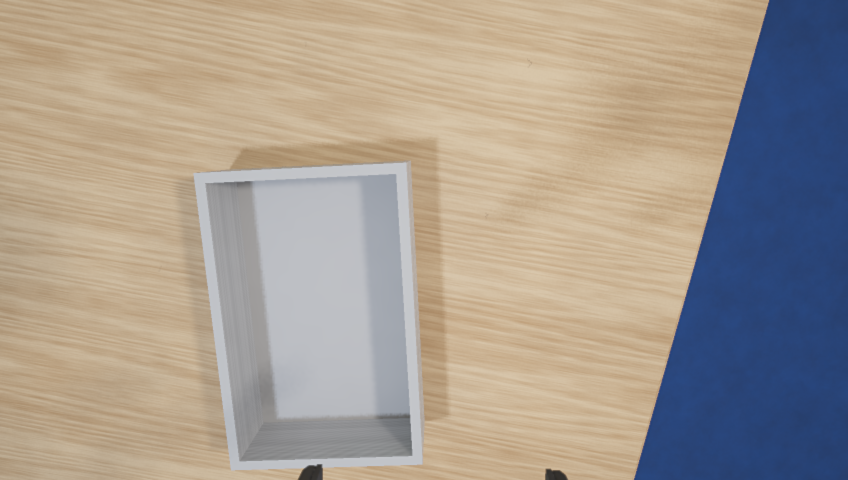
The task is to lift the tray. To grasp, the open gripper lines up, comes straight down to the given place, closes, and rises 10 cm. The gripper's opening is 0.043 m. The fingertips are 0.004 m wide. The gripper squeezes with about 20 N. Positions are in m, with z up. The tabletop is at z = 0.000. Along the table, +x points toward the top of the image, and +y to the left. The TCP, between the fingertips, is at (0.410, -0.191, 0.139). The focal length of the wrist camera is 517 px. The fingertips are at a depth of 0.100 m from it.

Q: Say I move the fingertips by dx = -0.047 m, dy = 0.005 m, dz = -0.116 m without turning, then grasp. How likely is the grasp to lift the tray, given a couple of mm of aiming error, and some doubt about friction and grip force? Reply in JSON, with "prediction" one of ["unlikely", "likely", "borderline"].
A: {"prediction": "likely"}

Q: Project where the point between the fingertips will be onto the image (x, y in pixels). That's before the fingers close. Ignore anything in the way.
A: (422, 407)

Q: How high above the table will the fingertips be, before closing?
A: 0.023 m

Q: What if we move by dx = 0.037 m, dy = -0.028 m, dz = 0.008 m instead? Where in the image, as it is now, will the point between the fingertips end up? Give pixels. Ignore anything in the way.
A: (600, 308)

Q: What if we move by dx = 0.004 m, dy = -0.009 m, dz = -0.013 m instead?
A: (476, 421)

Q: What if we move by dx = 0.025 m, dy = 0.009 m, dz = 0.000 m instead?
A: (387, 355)

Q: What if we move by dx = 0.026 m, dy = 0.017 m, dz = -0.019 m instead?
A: (355, 313)
